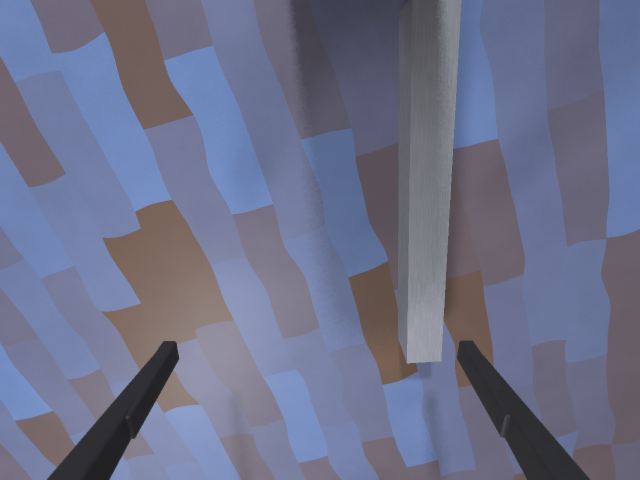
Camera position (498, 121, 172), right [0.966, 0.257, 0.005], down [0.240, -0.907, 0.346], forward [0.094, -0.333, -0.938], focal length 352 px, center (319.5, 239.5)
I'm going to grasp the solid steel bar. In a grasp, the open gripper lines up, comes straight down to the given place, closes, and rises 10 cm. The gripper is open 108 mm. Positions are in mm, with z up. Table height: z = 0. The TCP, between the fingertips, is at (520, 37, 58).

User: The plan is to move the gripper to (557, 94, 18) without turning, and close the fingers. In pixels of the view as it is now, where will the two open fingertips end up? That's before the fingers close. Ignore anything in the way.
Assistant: (311, 206) and (551, 206)

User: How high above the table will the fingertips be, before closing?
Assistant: 18 mm

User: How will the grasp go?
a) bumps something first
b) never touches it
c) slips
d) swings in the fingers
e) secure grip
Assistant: e

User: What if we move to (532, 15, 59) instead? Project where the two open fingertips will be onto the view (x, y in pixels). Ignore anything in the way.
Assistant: (199, 401) and (464, 400)

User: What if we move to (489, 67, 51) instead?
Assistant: (110, 253) and (403, 252)
